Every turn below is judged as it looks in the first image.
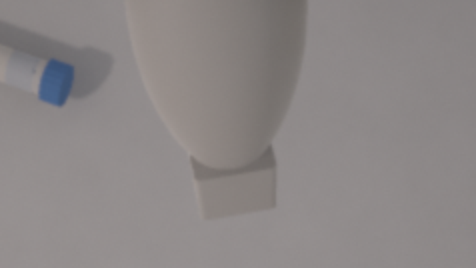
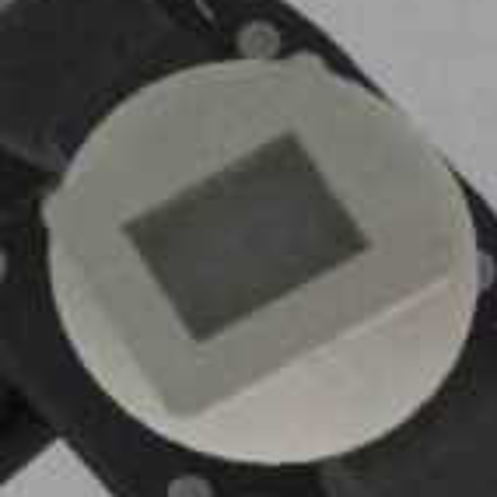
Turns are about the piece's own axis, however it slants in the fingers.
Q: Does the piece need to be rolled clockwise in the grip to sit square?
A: yes
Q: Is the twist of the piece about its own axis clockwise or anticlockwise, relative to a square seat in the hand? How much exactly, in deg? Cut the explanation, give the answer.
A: 9° anticlockwise
